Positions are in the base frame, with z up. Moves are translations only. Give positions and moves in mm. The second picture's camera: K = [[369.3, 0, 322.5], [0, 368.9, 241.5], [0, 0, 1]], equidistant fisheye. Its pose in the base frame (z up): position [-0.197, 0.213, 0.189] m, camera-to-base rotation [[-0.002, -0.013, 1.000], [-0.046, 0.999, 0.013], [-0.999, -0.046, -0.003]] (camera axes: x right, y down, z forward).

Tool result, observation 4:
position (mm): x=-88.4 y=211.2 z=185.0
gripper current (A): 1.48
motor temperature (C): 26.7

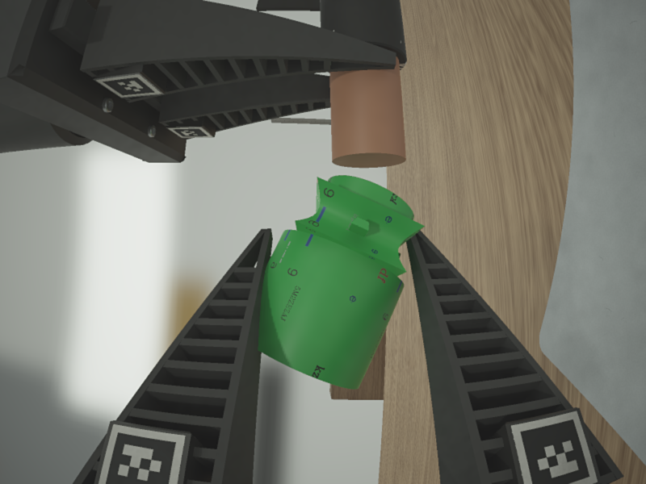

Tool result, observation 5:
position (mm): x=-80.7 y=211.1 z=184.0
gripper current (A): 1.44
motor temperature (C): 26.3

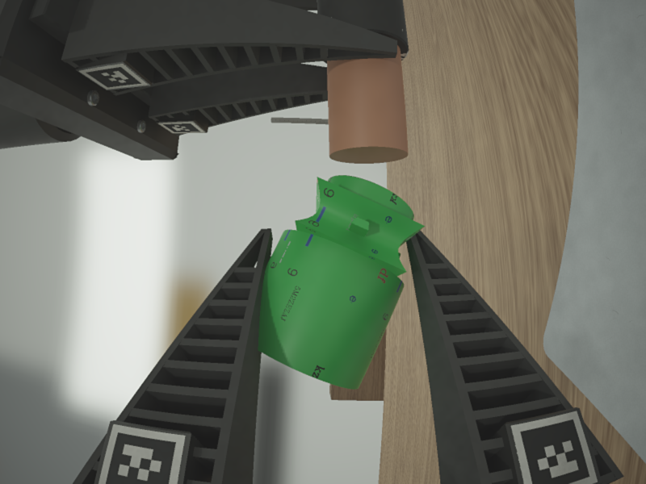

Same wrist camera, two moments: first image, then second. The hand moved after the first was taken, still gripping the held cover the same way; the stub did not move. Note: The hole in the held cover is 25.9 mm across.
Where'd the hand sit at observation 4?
x=-88.4 y=211.2 z=185.0
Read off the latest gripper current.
1.44 A
